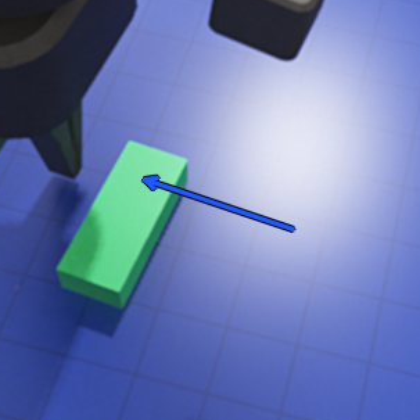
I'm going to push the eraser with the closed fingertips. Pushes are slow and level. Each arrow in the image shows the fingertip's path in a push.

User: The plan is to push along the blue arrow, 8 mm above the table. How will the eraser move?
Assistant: It slides, and turns counterclockwise by about 25° (seen from above).
